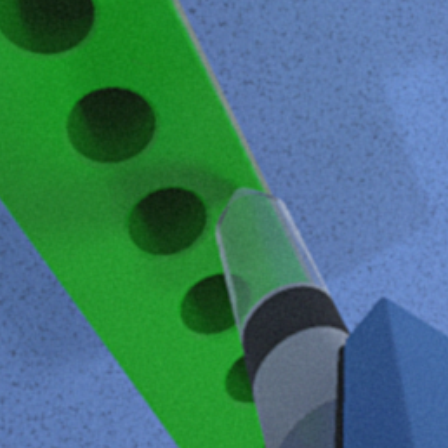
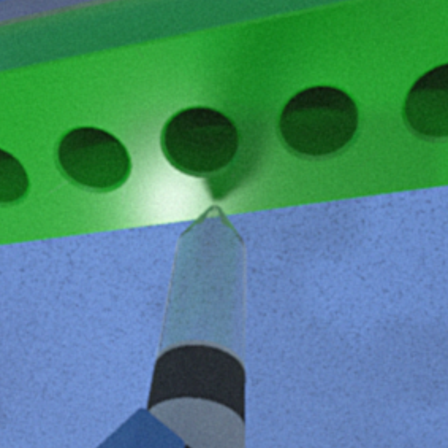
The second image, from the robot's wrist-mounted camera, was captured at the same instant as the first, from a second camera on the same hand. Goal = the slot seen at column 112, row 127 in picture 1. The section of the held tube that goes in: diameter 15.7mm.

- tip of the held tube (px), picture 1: (242, 195)
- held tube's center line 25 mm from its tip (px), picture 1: (264, 256)
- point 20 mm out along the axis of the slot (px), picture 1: (107, 167)
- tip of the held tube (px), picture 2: (214, 211)
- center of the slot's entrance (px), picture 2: (319, 124)
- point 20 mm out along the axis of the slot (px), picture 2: (332, 172)
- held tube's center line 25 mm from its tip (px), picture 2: (207, 285)
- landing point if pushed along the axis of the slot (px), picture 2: (215, 203)
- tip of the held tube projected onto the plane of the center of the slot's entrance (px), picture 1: (239, 188)
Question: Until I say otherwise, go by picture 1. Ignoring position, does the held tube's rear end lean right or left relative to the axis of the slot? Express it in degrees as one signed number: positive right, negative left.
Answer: 0.0
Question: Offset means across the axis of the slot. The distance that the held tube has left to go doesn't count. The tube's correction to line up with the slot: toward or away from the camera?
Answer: Toward
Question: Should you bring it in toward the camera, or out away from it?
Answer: In toward the camera
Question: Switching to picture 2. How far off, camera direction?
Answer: 20.7 mm too far from the camera.
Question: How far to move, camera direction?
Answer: 20.7 mm toward the camera.
